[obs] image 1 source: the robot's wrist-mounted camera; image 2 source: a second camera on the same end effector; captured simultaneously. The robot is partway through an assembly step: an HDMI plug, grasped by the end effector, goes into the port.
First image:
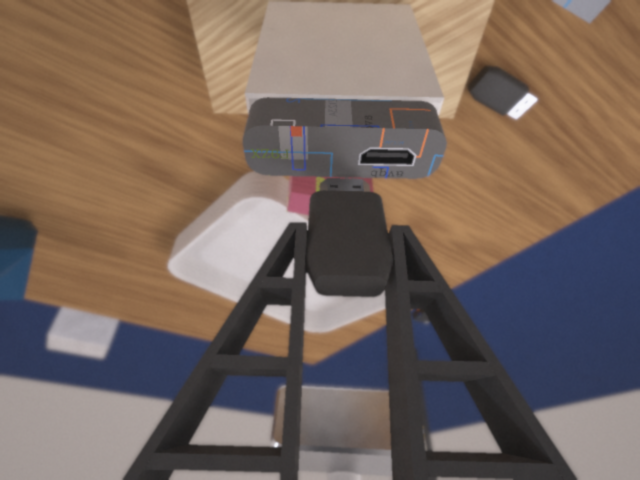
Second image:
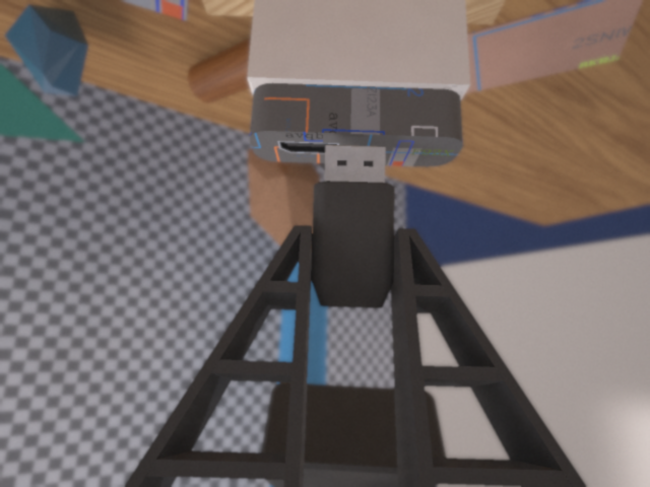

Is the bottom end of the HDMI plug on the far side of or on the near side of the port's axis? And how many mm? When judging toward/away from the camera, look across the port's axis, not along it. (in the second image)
7.3 mm to the near side
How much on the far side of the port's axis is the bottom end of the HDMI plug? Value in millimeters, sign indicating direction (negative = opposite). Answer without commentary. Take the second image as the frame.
-7.3
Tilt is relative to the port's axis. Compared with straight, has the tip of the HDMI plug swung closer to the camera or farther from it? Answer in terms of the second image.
closer
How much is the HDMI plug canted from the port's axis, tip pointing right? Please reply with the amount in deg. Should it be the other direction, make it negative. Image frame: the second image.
0
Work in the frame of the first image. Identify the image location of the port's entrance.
(387, 156)
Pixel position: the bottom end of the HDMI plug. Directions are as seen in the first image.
(344, 184)
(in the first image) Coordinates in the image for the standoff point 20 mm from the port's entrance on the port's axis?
(395, 210)
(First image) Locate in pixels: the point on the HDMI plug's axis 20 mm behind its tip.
(346, 231)
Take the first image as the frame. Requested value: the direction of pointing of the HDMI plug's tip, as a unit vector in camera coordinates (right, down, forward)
[0.02, -0.68, 0.73]
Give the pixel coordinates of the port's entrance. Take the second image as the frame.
(308, 147)
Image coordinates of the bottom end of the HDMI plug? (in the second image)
(354, 148)
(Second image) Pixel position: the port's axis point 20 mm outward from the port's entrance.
(305, 221)
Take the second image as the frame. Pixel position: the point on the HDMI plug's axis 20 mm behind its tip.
(352, 231)
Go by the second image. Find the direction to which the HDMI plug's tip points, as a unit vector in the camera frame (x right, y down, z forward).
[0.03, -1.00, 0.06]
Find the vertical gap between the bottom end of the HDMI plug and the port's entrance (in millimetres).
3.6
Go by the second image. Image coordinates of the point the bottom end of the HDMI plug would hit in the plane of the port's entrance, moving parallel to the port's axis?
(354, 134)
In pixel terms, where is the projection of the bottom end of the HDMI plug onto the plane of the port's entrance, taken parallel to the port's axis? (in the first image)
(344, 176)
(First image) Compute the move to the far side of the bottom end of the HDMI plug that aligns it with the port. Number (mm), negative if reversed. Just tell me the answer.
-5.1
